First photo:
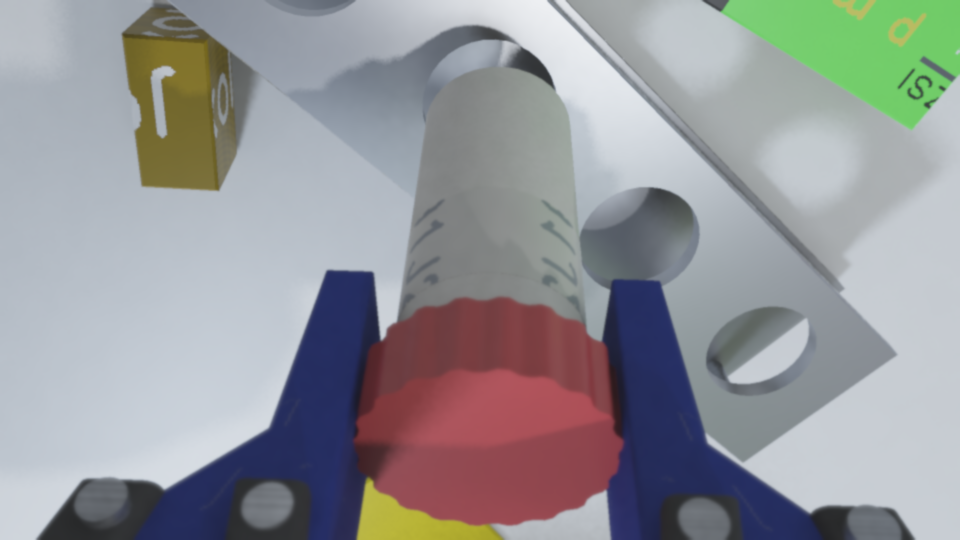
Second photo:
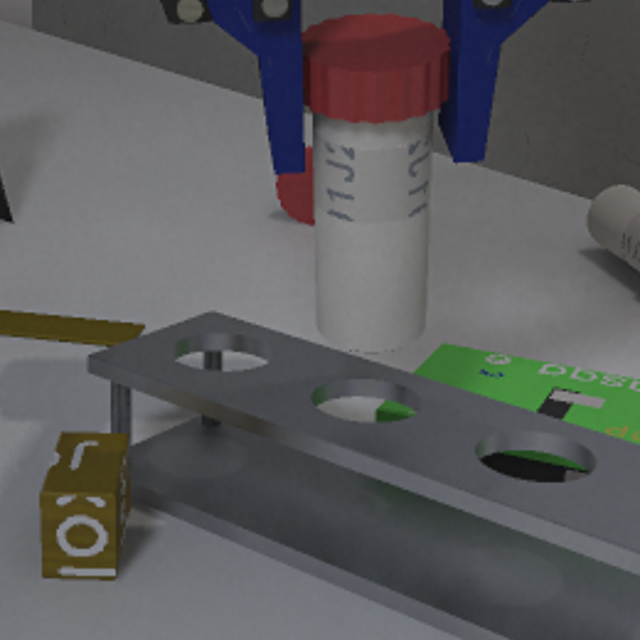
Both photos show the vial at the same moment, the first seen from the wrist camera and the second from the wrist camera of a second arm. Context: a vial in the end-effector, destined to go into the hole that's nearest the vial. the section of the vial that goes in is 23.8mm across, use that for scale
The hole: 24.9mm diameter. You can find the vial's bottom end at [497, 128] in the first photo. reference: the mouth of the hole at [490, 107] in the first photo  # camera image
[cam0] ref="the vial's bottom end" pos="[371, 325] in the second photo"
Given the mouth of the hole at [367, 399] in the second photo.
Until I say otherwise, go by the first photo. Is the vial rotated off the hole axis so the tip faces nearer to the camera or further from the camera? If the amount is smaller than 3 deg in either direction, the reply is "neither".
nearer

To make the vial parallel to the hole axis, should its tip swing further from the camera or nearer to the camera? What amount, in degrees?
11 deg further

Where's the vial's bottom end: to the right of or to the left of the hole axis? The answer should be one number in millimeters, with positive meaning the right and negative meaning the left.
0.6

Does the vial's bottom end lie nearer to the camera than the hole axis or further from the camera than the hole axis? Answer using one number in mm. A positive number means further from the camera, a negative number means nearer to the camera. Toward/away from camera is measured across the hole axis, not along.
-2.4

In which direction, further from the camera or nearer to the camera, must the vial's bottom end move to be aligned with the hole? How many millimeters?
2.4 mm further
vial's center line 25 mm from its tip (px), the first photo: [494, 226]
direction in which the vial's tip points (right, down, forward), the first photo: [0.03, -0.69, 0.72]
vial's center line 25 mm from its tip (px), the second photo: [371, 223]
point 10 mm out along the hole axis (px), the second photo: [370, 357]
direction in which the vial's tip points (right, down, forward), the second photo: [0.02, 0.80, 0.60]
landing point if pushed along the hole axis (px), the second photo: [366, 395]
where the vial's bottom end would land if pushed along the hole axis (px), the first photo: [490, 94]
